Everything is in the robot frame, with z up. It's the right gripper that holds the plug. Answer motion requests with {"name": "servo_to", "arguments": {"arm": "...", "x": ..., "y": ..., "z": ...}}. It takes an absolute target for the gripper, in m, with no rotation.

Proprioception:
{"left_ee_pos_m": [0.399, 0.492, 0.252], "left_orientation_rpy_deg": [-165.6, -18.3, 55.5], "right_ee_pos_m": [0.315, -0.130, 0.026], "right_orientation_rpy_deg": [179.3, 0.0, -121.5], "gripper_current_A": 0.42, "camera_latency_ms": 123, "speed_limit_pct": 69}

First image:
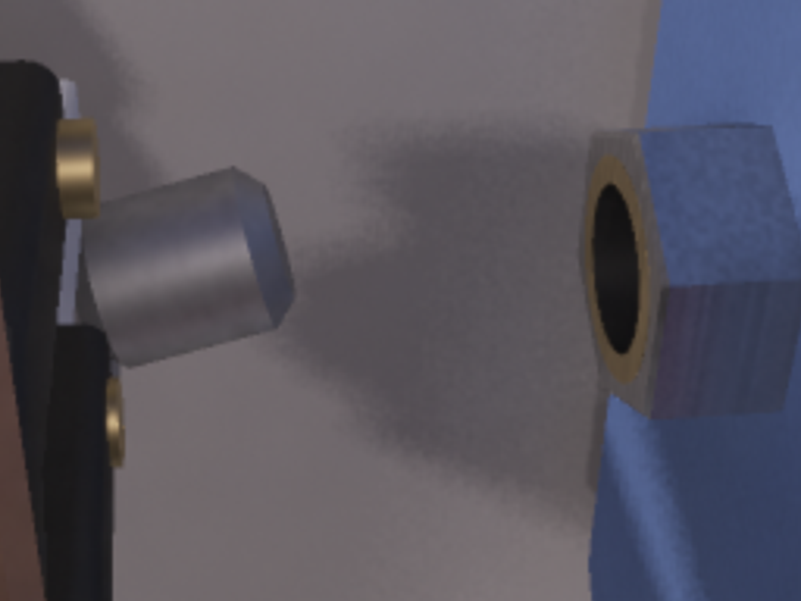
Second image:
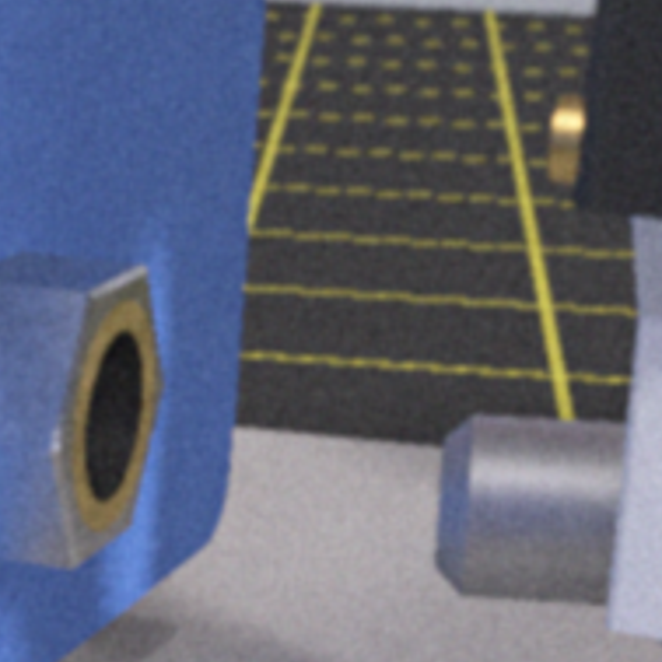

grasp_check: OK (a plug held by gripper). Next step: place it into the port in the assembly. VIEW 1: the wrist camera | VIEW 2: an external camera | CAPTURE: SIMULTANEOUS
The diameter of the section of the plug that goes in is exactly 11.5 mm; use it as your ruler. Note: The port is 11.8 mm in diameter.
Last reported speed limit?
69%
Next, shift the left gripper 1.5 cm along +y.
{"name": "servo_to", "arguments": {"arm": "left", "x": 0.399, "y": 0.507, "z": 0.252}}
